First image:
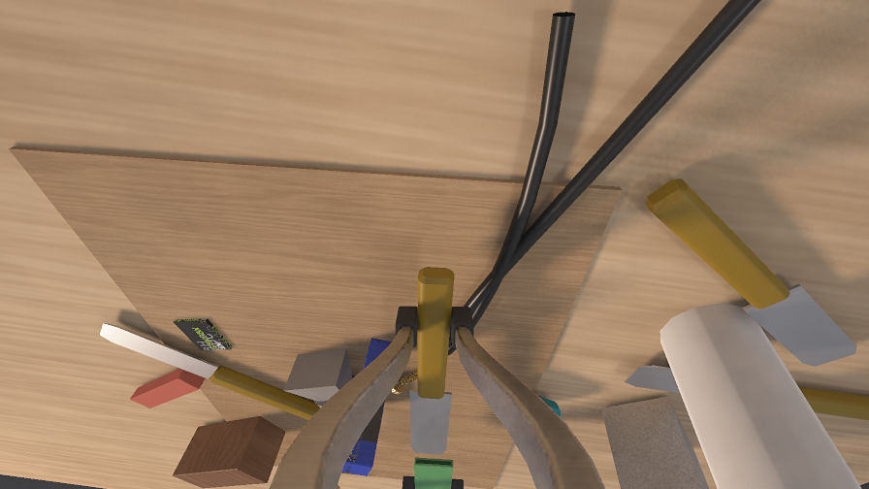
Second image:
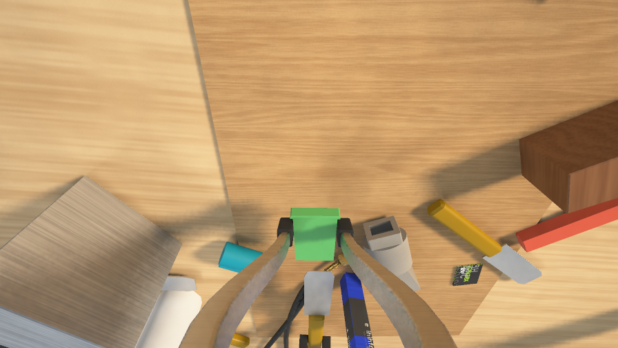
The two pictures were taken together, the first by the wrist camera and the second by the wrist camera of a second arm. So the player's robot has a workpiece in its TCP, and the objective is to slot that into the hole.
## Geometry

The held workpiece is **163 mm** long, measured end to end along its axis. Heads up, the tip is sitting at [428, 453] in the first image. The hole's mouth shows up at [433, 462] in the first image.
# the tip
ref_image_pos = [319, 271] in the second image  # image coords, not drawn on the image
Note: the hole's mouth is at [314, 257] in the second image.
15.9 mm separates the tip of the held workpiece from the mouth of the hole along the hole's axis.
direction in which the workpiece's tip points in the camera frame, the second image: [0.00, -0.76, -0.65]

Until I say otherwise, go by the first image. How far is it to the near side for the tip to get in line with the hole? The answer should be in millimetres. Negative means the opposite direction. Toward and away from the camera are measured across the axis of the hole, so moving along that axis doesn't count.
-1.0

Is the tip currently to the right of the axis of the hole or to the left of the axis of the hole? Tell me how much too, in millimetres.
left, 4.0 mm

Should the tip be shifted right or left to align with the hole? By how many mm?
right, 4.0 mm

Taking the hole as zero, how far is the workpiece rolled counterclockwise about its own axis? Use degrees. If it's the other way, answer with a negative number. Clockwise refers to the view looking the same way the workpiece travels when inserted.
0
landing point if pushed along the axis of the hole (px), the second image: [319, 259]
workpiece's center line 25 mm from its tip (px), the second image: [318, 287]
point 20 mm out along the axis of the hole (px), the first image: [434, 449]

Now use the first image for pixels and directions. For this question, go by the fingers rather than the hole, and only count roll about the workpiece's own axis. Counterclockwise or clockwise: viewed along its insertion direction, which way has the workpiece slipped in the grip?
It has slipped clockwise in the grip.

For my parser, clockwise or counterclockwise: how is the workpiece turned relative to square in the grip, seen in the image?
clockwise
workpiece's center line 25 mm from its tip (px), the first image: [429, 435]
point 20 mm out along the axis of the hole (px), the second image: [314, 272]
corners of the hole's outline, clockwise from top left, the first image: [416, 459], [451, 461], [451, 465], [416, 463]
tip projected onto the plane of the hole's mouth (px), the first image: [428, 463]

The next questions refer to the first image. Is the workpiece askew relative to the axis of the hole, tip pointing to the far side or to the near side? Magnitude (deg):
0°

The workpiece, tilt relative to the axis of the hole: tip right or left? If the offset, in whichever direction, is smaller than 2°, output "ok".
ok

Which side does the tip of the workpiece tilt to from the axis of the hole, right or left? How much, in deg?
left, 1°

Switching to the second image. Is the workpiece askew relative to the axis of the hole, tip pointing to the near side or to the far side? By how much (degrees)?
0°

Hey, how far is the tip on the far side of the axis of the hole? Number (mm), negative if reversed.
-0.9
